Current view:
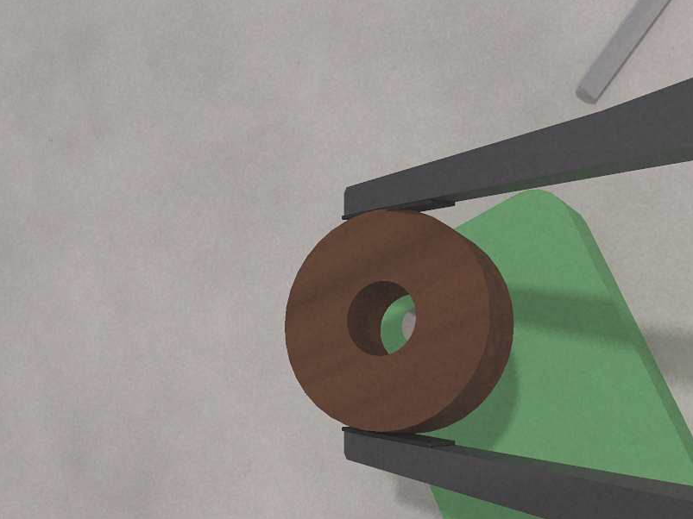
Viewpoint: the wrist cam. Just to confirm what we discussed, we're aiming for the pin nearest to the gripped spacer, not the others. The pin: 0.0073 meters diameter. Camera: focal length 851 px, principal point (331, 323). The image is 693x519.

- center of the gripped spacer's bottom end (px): (412, 328)
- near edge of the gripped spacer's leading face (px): (512, 341)
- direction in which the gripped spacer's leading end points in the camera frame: [0.48, 0.14, 0.87]
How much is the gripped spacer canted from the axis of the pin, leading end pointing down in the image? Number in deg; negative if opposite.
4.8
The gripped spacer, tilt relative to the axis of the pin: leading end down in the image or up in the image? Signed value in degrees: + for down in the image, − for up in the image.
4.8
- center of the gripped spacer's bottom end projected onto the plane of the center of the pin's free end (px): (418, 329)
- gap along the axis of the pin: 2.7 mm
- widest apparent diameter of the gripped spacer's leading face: 208 px
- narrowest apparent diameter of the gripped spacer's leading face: 189 px
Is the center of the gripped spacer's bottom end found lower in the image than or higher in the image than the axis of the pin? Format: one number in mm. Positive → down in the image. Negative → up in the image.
0.6
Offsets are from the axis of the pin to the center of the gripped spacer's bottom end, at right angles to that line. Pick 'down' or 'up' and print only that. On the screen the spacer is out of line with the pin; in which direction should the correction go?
up
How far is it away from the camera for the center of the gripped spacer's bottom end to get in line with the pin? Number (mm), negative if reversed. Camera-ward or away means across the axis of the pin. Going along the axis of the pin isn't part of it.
-0.4
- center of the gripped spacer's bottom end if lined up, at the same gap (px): (414, 325)
